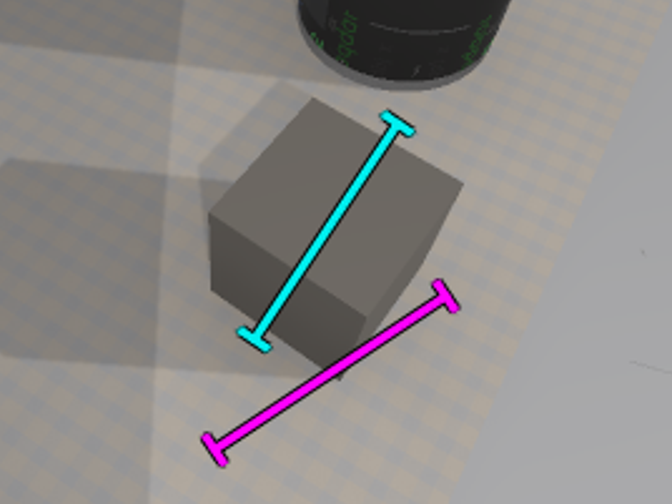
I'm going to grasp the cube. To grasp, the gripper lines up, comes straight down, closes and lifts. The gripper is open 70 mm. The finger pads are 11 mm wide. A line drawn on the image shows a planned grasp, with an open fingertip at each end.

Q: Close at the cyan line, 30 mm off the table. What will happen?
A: It's held firmly, and lifts cleanly.
